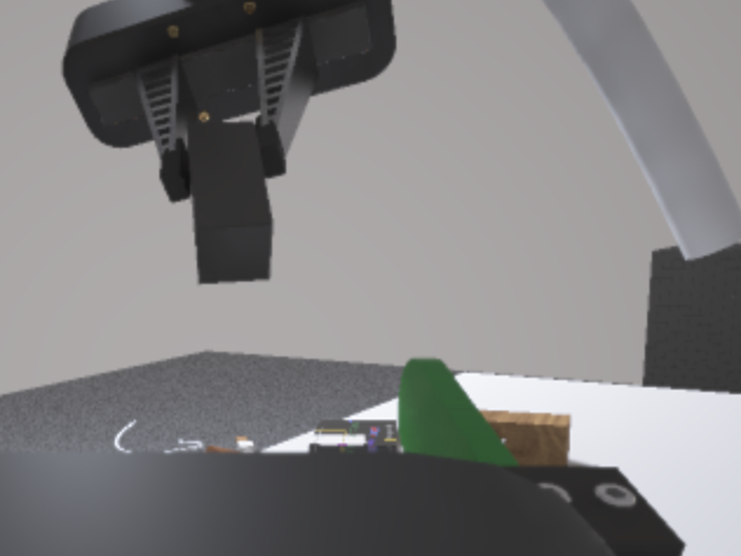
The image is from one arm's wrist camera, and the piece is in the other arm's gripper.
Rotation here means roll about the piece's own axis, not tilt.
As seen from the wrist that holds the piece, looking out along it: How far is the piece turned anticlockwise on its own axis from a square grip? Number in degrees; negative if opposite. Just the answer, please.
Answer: 17
